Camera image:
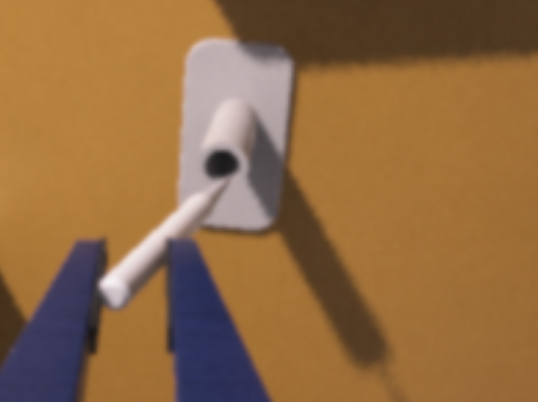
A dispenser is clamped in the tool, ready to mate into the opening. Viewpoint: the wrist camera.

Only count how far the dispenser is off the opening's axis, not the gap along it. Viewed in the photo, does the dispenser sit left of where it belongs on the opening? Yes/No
No
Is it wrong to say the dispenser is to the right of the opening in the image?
No
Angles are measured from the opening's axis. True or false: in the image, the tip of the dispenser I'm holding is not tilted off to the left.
True
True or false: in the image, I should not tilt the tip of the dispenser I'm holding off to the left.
False
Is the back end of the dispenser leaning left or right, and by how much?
Left, 9.8°
